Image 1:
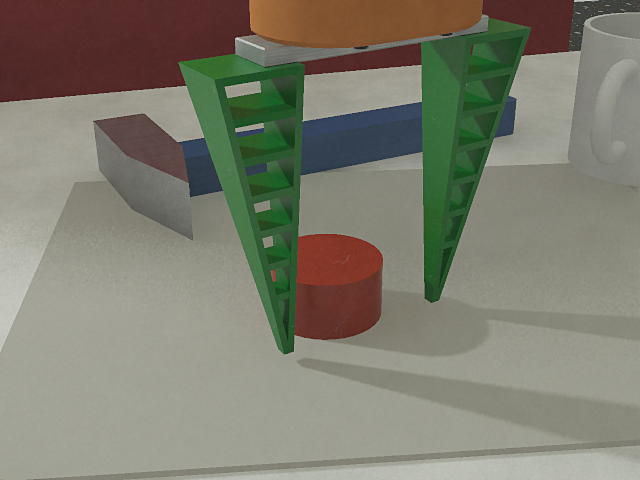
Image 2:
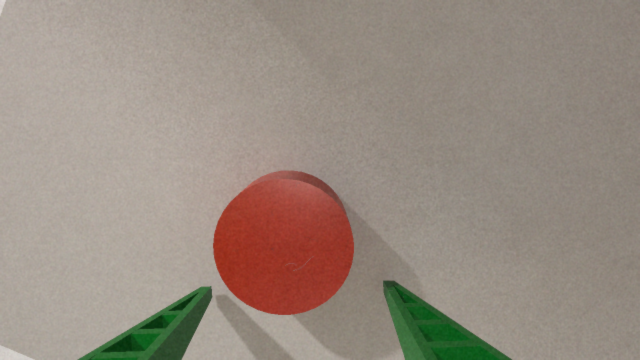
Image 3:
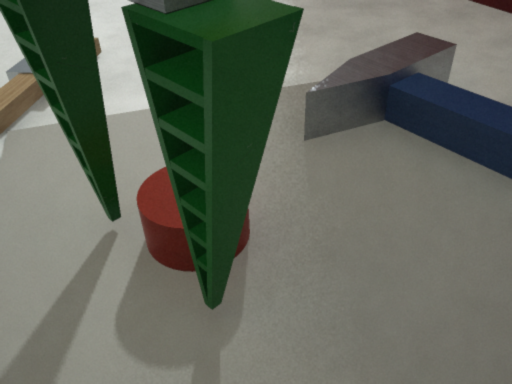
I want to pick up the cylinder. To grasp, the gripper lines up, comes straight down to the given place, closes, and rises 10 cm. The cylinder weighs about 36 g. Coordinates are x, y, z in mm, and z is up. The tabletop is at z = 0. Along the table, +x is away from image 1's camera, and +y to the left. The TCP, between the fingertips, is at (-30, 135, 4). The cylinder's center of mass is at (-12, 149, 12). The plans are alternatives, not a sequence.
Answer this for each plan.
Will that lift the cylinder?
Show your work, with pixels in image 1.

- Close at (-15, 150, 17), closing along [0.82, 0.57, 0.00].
Open fingertips: (279, 245) and (373, 309)
Their height above the table: 17 mm
Way in: clear.
The fingers overlap it by 7 mm from their tips.
Width at the pads: 45 mm
Once gripped, the pads press on it head-on.
Weight: about 36 g
Center of mass: (325, 284), 2 mm horizontally from the middle of where it's gripped
The pads can hold that.
Answer: Yes

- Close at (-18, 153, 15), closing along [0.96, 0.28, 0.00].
Open fingertips: (294, 248) and (339, 324)
Their height above the table: 15 mm
Way in: clear.
The fingers overlap it by 9 mm from their tips.
Width at the pads: 45 mm
Once gripped, the pads press on it about 5° from head-on.
Weight: about 36 g
Center of mass: (325, 284), 5 mm horizontally from the middle of where it's gripped
The pads can hold that.
Answer: Yes

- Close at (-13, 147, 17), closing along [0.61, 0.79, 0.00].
Open fingertips: (269, 251) and (400, 297)
Their height above the table: 17 mm
Way in: clear.
The fingers overlap it by 7 mm from their tips.
Width at the pads: 45 mm
Once gripped, the pads press on it head-on.
Weight: about 36 g
Center of mass: (325, 284), 2 mm horizontally from the middle of where it's gripped
The pads can hold that.
Answer: Yes

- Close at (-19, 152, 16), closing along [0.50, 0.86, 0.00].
Open fingertips: (248, 265) and (391, 304)
Their height above the table: 16 mm
Way in: clear.
The fingers overlap it by 8 mm from their tips.
Width at the pads: 44 mm
Once gripped, the pads press on it about 15° from head-on.
Weight: about 36 g
Center of mass: (325, 284), 7 mm horizontally from the middle of where it's gripped
The pads can hold that.
Answer: Yes

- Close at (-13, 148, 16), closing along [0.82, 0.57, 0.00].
Open fingertips: (284, 247) and (379, 309)
Their height above the table: 16 mm
Way in: clear.
The fingers overlap it by 8 mm from their tips.
Width at the pads: 45 mm
Once gripped, the pads press on it head-on.
Weight: about 36 g
Center of mass: (325, 284), 1 mm horizontally from the middle of where it's gripped
The pads can hold that.
Answer: Yes
